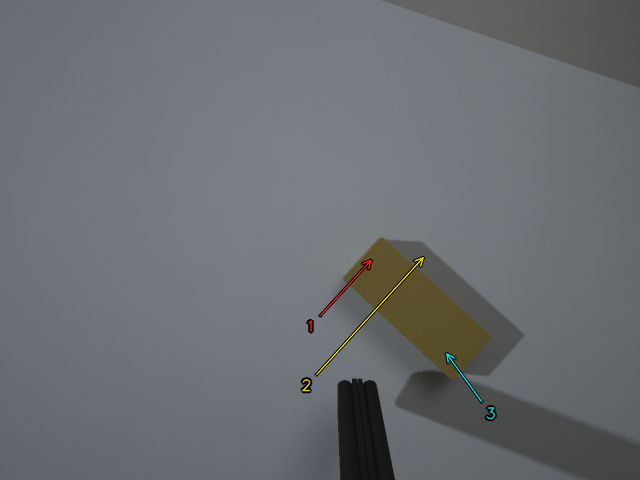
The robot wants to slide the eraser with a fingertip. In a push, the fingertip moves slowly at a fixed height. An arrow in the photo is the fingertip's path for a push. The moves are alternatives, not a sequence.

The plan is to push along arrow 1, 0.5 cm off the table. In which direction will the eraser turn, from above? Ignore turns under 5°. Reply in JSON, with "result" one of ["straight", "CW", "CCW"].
{"result": "CW"}

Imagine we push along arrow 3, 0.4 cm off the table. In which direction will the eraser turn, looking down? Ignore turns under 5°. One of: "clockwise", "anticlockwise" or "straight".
straight
